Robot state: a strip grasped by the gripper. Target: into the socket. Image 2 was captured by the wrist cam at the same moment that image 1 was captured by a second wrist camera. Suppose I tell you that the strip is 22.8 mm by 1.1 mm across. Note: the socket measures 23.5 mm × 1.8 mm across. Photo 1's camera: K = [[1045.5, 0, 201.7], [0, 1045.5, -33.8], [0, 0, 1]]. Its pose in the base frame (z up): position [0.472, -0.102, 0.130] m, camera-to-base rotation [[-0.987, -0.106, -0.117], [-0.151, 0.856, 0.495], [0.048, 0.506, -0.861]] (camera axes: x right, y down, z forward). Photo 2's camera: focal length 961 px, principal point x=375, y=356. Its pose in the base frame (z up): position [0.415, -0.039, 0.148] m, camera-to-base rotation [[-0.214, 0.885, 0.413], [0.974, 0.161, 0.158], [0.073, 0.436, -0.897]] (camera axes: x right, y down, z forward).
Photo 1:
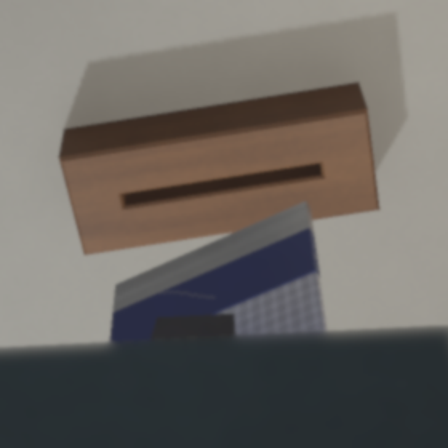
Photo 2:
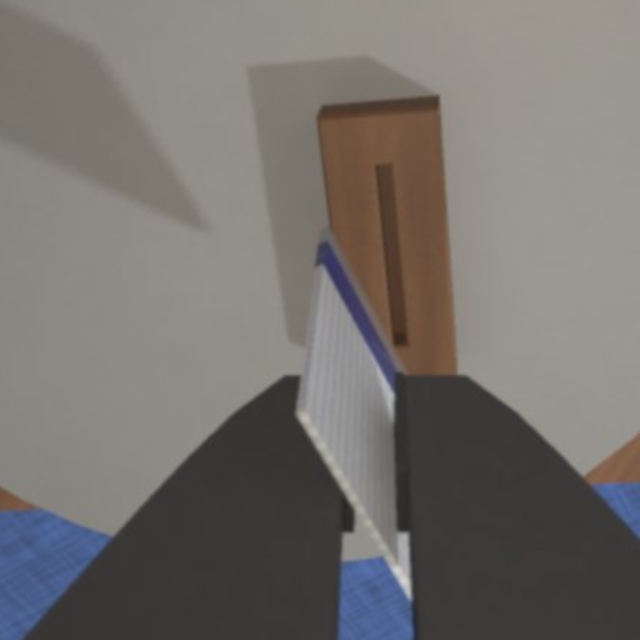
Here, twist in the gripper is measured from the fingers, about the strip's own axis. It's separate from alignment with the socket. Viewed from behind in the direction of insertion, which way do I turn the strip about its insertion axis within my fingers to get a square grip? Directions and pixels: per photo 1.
Clockwise
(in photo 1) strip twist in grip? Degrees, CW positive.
-26°
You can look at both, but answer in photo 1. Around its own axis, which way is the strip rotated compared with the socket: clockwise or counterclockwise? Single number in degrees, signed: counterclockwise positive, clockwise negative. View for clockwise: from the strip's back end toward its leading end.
20
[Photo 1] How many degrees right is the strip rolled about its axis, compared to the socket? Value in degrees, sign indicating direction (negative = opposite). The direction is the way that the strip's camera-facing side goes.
-20
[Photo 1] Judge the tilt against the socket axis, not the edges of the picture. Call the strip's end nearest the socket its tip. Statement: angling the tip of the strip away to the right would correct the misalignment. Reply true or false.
false
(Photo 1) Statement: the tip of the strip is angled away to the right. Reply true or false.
true
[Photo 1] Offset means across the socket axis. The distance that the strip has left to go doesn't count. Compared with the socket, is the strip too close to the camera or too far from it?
Too close
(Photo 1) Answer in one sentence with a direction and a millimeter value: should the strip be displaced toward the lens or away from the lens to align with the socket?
It should be displaced 2 mm away from the lens.
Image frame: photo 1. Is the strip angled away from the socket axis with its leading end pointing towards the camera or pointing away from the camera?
towards
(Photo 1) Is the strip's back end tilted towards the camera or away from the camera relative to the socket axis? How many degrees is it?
3° away
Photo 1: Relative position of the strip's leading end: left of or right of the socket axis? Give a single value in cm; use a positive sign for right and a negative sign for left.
-0.2
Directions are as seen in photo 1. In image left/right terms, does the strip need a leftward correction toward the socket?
No
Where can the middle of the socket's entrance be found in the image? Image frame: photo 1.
x=222, y=186
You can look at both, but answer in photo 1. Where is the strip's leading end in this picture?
x=210, y=247
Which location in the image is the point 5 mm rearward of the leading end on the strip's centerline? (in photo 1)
x=211, y=281
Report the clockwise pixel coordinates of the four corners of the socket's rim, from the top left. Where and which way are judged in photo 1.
x=121, y=195, x=320, y=164, x=322, y=176, x=124, y=207
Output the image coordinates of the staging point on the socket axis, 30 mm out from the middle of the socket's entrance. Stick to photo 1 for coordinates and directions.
x=236, y=379
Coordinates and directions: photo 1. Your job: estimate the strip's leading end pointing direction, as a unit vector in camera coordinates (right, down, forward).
[0.00, -0.45, 0.90]
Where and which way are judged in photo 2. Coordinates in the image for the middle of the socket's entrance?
x=391, y=260
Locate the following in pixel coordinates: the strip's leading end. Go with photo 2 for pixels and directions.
x=371, y=315
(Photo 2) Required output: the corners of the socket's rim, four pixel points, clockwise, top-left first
x=374, y=166, x=389, y=164, x=406, y=346, x=392, y=346
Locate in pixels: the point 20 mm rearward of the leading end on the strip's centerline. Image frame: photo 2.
x=370, y=411
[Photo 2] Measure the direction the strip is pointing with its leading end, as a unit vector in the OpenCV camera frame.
[0.00, -0.48, 0.88]
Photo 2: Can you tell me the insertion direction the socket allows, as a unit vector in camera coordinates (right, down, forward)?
[0.06, -0.45, 0.89]
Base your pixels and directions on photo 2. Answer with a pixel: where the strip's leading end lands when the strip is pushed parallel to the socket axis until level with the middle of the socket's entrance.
x=378, y=272
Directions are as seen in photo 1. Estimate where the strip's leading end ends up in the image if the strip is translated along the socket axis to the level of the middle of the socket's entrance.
x=207, y=175
